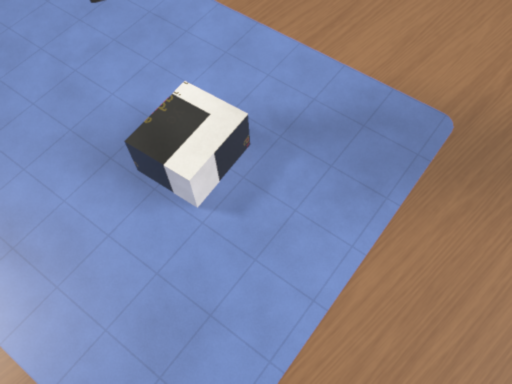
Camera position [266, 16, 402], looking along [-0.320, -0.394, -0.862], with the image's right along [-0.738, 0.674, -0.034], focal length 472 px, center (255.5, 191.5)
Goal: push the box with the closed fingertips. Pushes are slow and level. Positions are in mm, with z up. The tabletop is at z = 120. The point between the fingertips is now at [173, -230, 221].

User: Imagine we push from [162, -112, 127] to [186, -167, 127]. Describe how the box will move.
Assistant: It slides, and turns clockwise by about 35° (seen from above).
